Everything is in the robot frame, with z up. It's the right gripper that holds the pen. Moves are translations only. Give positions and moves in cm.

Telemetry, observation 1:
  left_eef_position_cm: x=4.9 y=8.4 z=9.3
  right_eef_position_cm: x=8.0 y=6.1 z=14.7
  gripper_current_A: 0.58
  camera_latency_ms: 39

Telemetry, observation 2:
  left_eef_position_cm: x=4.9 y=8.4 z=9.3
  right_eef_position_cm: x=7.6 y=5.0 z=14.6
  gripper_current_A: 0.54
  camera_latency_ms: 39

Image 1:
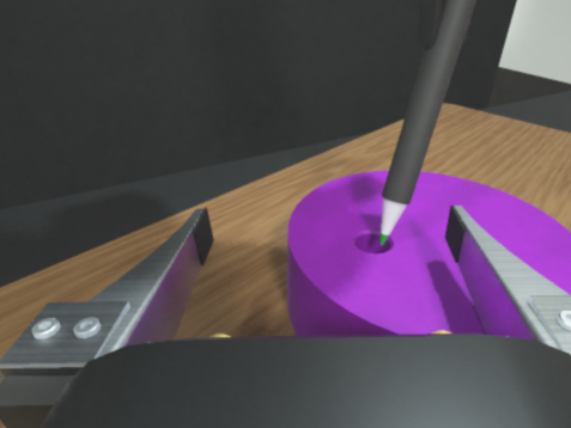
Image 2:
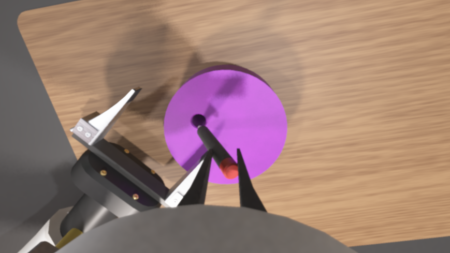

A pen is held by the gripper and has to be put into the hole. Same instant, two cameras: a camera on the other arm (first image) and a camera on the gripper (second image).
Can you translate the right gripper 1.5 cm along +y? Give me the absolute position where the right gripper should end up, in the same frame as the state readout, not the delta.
x=7.6 y=6.5 z=14.6
